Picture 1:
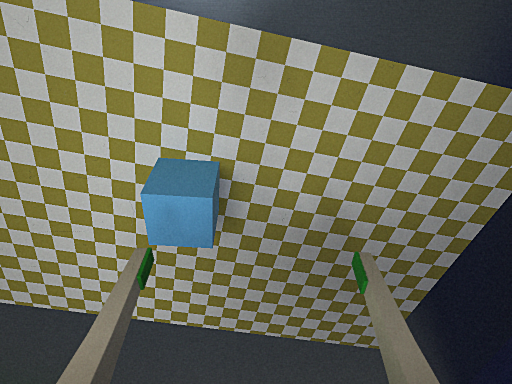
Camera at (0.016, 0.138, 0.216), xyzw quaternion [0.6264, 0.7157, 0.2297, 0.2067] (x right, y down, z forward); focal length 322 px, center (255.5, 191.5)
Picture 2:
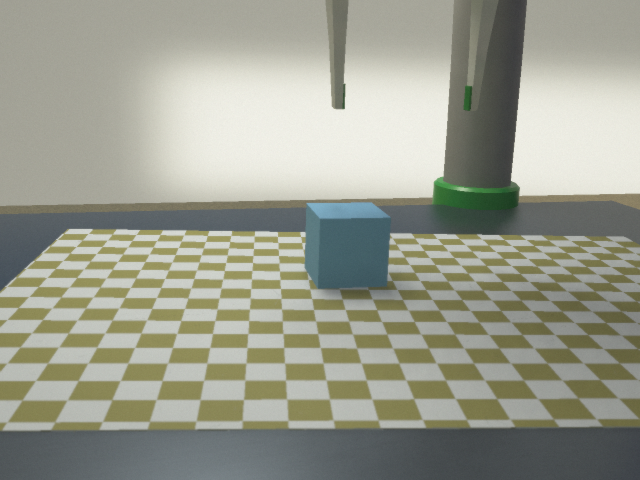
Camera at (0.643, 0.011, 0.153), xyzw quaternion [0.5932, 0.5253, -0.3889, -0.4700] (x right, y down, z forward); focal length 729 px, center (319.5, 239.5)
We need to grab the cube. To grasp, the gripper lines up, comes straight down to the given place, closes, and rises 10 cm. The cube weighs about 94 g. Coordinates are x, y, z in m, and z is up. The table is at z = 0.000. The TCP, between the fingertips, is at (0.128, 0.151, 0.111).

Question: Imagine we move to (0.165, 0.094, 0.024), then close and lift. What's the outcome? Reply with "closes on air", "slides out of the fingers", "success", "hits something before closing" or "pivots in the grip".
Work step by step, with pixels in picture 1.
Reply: Open fingertips: (110, 194) and (237, 196)
Their height above the table: 0.024 m
Way in: clear.
The fingers overlap it by 0.023 m from their tips.
Width at the pads: 0.046 m
Once gripped, the pads press on it head-on.
Weight: about 94 g
Center of mass: (185, 202), 0.007 m horizontally from the middle of where it's gripped
The pads can hold that.
Answer: success

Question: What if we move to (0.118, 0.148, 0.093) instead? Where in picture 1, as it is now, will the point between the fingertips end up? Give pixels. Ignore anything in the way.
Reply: (250, 213)

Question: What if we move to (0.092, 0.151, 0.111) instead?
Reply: (264, 194)

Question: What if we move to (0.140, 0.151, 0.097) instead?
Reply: (250, 250)

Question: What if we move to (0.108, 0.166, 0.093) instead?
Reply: (290, 200)

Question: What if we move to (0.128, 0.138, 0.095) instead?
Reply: (230, 229)

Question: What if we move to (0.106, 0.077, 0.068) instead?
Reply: (119, 150)

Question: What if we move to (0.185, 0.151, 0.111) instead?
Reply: (240, 322)

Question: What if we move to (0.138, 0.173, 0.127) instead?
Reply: (298, 300)
